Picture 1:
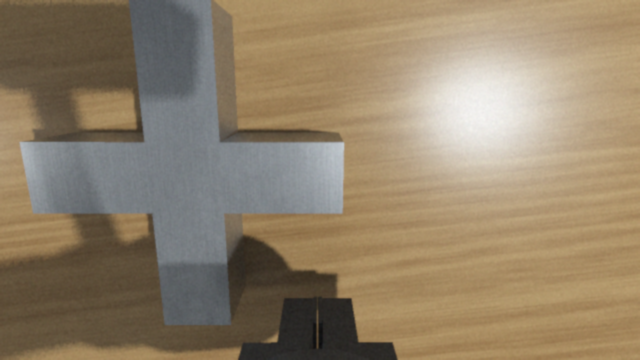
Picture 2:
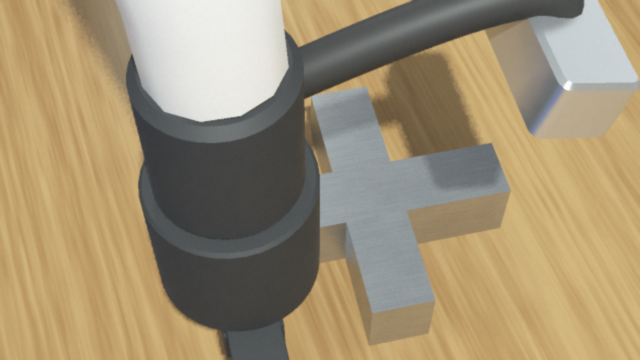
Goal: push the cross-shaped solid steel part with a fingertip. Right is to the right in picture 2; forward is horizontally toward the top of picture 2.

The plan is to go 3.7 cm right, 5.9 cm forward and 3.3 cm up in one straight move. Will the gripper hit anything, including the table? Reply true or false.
false
